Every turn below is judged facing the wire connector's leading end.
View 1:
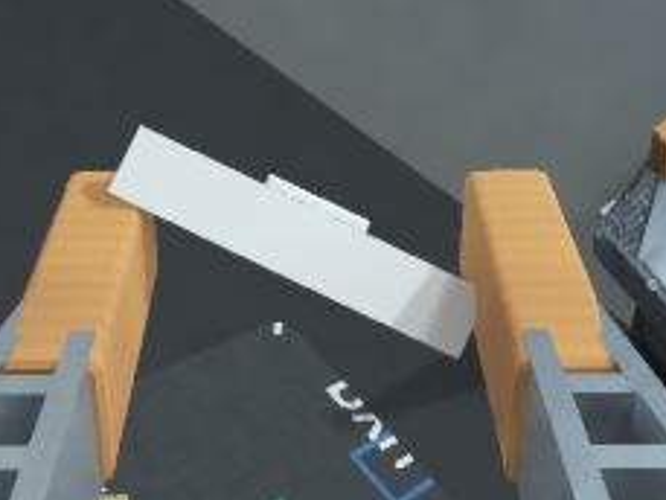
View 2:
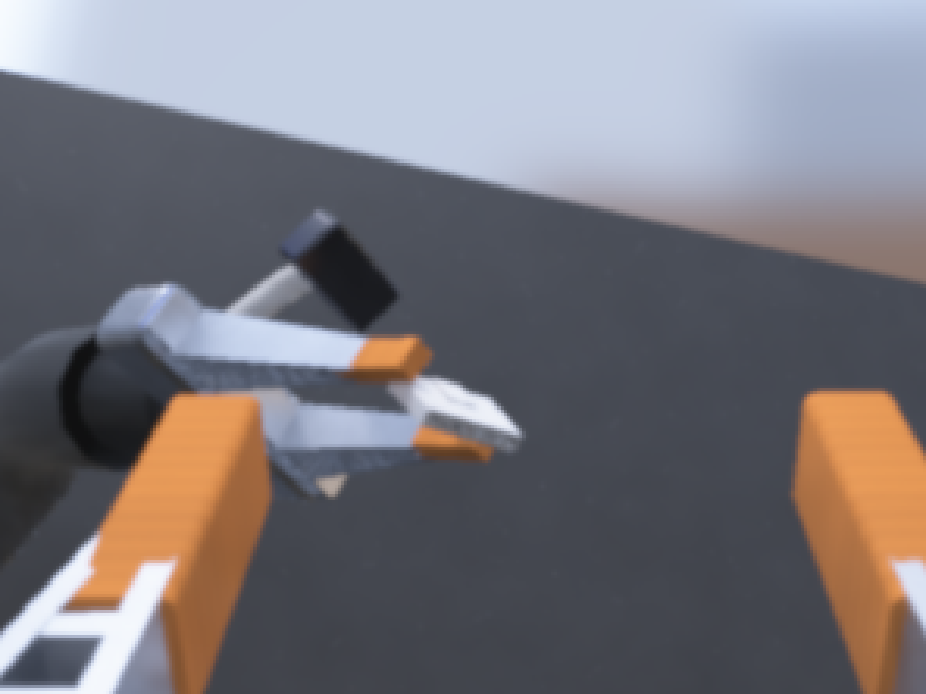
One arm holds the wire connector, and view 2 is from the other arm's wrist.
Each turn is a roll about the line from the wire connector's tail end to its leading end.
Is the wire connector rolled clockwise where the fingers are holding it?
no

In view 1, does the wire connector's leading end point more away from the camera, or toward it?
away
